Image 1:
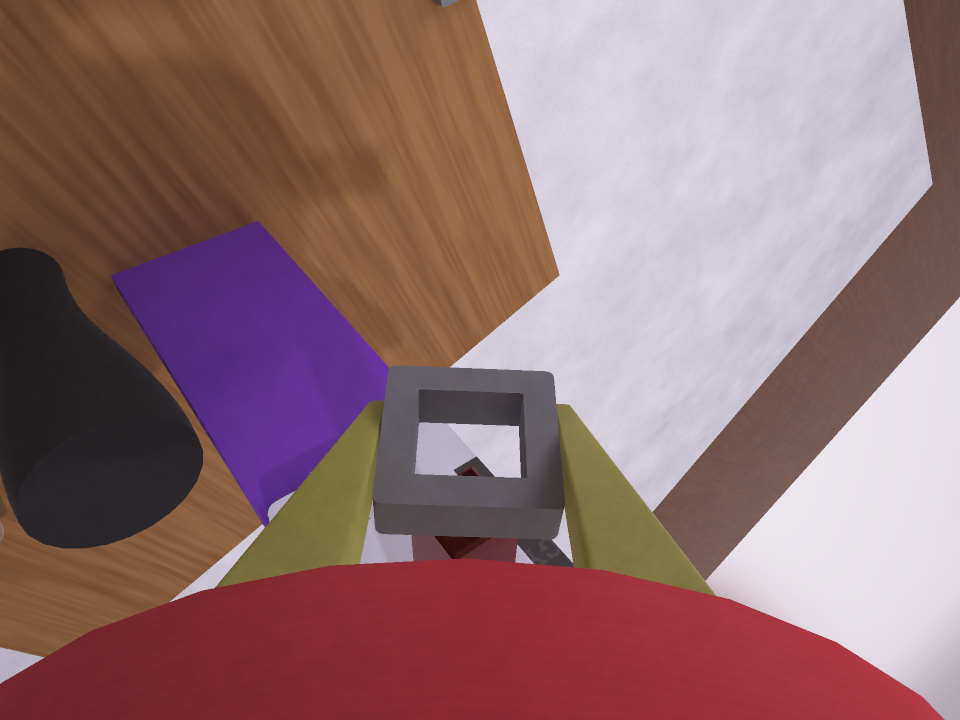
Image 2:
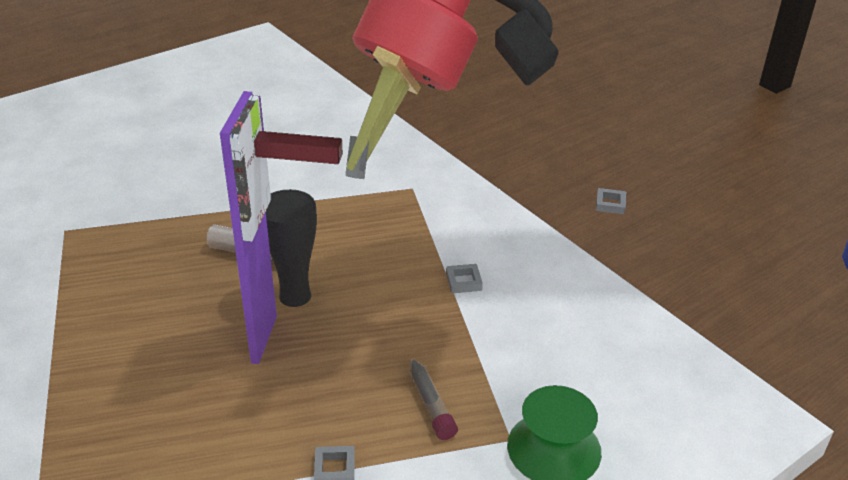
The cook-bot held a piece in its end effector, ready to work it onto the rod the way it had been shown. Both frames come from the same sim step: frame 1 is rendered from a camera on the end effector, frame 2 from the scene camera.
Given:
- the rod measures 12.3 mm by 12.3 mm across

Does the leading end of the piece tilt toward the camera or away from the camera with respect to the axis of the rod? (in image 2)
Away

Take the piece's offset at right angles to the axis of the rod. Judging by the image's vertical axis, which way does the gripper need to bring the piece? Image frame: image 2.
Up

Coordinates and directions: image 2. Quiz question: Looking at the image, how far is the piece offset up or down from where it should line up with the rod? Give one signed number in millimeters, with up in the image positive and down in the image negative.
-3.1 mm

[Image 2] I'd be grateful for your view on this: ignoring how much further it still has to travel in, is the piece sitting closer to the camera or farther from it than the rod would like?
closer

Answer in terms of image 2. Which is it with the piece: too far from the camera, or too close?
Too close to the camera, 0.7 mm.
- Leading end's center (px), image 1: [468, 464]
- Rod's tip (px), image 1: [464, 508]
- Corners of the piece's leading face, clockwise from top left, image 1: [390, 398], [547, 404], [558, 541], [374, 534]
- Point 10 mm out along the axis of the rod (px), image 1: [464, 470]
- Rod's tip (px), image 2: [340, 151]
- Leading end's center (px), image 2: [351, 157]
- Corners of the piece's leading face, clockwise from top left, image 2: [349, 135], [357, 139], [353, 178], [345, 176]
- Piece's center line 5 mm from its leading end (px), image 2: [359, 158]
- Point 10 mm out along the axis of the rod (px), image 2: [356, 152]
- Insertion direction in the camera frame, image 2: [-0.99, -0.10, 0.09]
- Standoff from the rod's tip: 7.3 mm
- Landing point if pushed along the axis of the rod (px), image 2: [340, 156]
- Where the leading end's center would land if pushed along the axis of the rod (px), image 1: [467, 491]

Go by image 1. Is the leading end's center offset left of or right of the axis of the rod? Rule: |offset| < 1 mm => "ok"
ok
